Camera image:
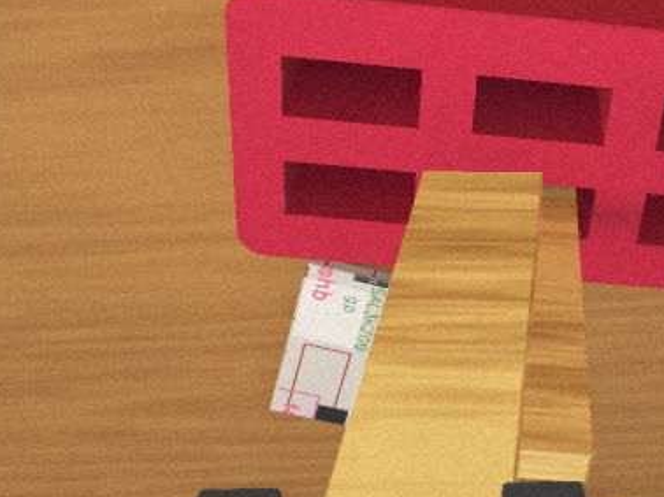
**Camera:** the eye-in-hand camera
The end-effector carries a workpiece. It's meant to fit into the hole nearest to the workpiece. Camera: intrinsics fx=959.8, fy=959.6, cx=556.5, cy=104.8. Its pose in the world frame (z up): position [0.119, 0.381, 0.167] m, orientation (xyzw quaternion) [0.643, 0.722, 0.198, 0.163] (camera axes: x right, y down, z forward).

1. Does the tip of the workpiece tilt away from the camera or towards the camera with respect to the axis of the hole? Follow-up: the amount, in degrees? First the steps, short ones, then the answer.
If it were straight, the workpiece would be seen about 35° from end-on
It's seen about 33° from end-on
Its tail end leans 35 - 33 = 2° towards the camera, so its tip points away from the camera
Answer: 2° away

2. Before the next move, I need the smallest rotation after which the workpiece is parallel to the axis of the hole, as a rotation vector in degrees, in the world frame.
[-3, 2, 0]

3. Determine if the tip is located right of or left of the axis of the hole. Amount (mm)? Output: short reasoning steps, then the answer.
Tip at (483,185), hole at (541,111)
Gap along the axis ≈ 26.0 mm
Pushed straight in, it lands at (491,89)
Its miss has a component of 50.9 px left
Scale that way ≈ 6.42 px/mm
Offset = 50.9 / 6.42 = 7.9 mm
Answer: 7.9 mm left

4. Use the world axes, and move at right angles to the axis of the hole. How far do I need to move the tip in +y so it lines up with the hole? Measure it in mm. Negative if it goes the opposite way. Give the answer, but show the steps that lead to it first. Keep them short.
Move right ≈ 7.9 mm, along [-0.07, 1.00, 0.00]
Move away from the camera ≈ 3.5 mm, along [1.00, 0.07, 0.00]
y: 7.9 × 1.0 + 3.5 × 0.07 = 8.1 mm
Answer: 8.1

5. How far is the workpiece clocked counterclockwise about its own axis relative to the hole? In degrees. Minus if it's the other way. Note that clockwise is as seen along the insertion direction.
8

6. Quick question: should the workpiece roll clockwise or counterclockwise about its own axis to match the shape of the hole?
clockwise

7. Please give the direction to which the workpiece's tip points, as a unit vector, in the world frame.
[0.03, 0.06, -1.00]

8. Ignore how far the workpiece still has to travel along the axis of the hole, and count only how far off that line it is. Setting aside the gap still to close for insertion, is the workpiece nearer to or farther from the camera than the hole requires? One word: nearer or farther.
nearer

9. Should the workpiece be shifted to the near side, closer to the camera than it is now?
No

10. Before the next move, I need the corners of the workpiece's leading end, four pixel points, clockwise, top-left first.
(427,172), (538,173), (538,198), (430,196)

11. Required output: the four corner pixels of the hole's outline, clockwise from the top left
(476,74), (613,88), (603,146), (471,133)

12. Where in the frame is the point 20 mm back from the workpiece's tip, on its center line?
(465,280)

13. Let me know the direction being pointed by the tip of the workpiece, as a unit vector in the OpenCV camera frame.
[0.04, -0.47, 0.88]

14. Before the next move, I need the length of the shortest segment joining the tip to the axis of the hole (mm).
8.7
